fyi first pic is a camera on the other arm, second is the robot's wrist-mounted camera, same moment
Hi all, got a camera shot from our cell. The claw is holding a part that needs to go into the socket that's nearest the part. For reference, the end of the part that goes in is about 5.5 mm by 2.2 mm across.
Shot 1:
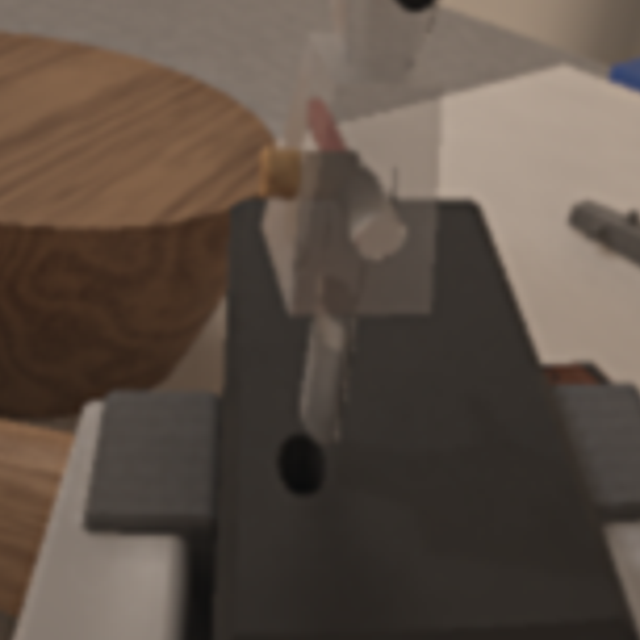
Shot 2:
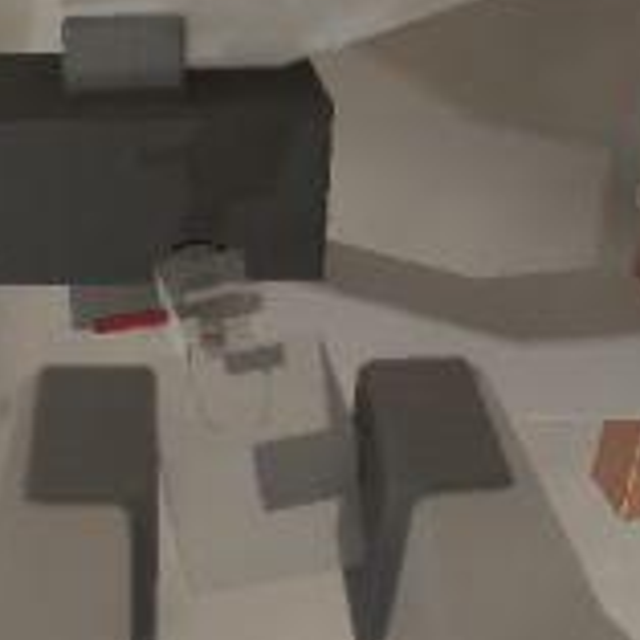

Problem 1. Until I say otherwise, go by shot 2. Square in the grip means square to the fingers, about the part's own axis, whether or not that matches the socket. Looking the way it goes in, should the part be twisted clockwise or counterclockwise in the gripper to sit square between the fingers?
It should be twisted clockwise in the gripper.
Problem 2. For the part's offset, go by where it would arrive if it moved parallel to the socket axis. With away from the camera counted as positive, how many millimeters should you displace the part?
1.2 mm
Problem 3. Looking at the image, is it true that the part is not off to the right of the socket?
Yes
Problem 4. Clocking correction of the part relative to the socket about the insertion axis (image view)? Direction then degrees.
CW 9 deg
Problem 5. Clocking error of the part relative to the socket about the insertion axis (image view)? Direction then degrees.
CCW 9 deg
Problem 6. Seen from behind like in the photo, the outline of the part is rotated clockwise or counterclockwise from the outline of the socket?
counterclockwise
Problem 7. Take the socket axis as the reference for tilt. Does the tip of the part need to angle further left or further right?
Further right
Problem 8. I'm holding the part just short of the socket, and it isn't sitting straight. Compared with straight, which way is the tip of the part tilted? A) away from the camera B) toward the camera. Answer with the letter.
A
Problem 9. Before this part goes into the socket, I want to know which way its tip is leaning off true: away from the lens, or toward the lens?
Away from the lens
